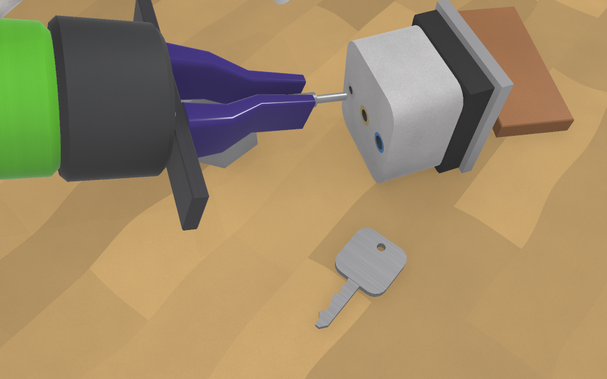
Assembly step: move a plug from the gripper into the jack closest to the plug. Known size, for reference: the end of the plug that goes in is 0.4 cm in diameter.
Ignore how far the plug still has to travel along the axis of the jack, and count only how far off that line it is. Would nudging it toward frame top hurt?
No
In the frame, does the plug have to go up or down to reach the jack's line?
It has to go up in the frame.
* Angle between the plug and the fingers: 6 degrees
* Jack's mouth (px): (350, 90)
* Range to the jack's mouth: 25.3 cm
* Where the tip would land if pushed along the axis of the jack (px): (350, 94)
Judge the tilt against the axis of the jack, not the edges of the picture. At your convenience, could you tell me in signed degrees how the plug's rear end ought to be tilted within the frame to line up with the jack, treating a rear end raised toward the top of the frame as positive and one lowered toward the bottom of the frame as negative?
-7°
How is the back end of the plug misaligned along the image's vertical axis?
Tilted up
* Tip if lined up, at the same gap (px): (346, 91)
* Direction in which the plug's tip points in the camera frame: [0.88, -0.17, 0.45]
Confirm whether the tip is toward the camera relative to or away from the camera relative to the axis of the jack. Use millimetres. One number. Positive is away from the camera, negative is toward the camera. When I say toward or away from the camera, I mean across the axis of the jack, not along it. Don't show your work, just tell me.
2.7
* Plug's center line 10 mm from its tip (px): (328, 98)
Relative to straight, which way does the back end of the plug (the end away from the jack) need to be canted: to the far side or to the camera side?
Far side
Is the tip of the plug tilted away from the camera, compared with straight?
Yes
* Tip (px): (345, 96)
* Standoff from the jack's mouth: 2.3 mm
